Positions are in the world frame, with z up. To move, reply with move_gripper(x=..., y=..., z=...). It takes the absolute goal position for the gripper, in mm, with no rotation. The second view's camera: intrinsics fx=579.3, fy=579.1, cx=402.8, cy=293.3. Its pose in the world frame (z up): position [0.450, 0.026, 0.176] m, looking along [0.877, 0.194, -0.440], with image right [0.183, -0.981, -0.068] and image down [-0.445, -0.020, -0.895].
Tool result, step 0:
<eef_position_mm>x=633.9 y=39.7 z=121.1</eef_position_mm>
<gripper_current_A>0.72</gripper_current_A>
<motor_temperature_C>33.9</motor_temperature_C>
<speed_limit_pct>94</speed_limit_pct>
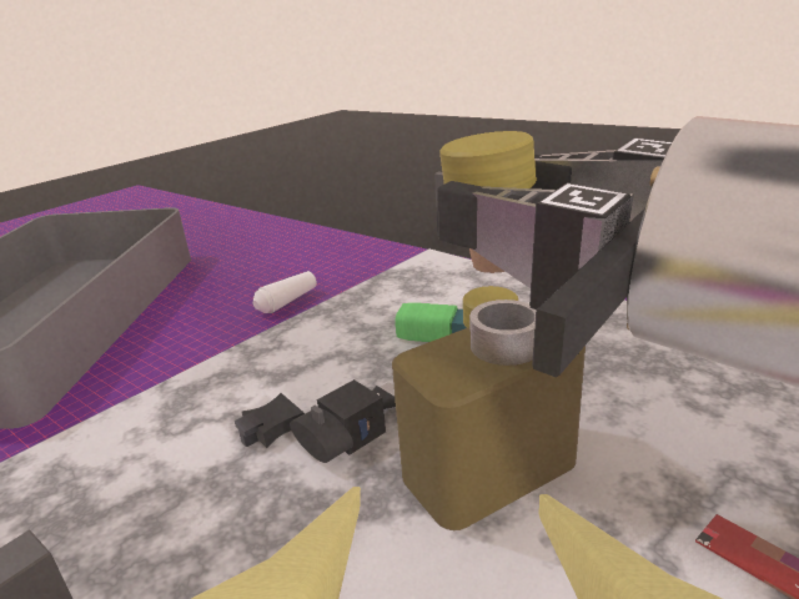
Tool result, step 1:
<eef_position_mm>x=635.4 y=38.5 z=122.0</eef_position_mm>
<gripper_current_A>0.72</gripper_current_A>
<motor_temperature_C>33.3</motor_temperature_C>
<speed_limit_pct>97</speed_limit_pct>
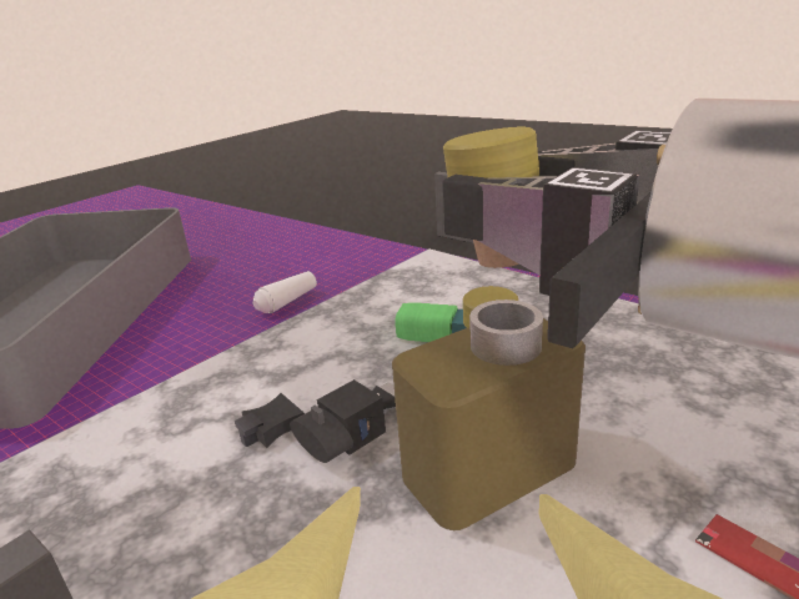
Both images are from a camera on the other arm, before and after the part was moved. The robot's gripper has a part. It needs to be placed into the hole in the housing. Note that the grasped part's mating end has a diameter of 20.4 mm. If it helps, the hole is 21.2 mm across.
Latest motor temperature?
33.3 C

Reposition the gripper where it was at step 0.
move_gripper(x=633.9, y=39.7, z=121.1)
